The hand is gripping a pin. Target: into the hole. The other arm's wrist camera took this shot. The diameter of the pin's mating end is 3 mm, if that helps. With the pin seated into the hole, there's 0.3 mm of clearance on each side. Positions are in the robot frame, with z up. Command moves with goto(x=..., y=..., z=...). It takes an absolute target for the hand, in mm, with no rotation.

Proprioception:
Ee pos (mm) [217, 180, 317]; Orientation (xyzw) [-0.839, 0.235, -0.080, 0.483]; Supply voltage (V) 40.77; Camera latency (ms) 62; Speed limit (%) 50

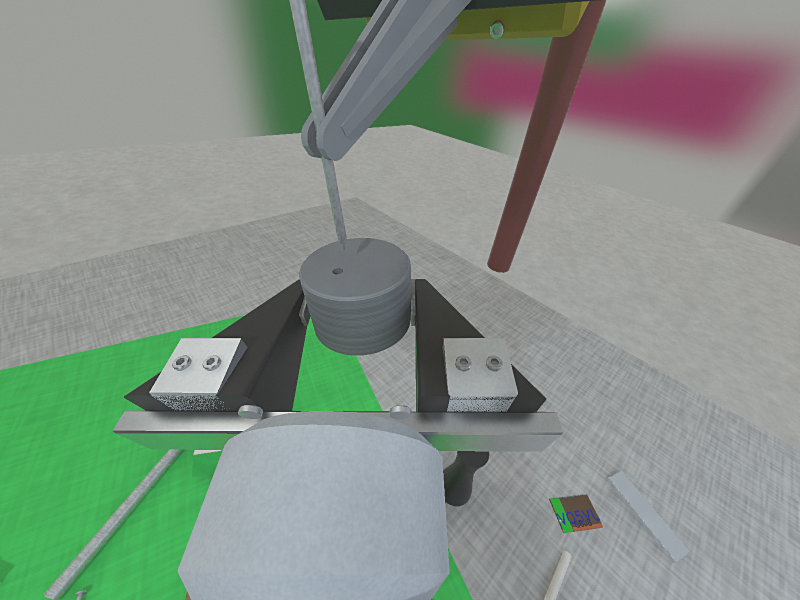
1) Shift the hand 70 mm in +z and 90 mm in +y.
goto(x=217, y=270, z=387)
